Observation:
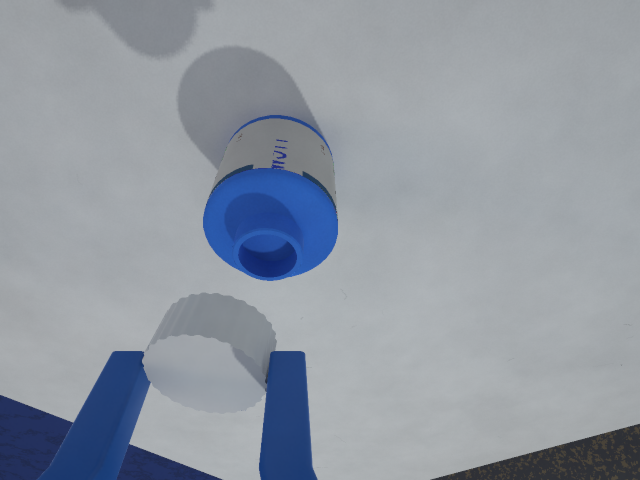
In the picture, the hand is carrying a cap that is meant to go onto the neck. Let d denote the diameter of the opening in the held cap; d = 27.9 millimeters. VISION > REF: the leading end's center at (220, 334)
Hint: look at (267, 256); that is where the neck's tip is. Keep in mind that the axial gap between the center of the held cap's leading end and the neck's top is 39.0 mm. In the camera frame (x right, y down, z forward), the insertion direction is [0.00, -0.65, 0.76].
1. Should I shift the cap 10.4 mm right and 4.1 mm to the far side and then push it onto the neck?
No. Tilt the cap's rear end 6° right and 4° to the far side, pivoting on its leading end. Then make that move, and slide it straight on.
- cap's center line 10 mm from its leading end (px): (209, 364)
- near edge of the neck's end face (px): (272, 230)
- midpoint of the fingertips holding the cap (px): (211, 362)
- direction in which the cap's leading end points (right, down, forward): [0.09, -0.58, 0.81]
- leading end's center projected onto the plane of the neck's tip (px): (240, 243)
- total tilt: 7°
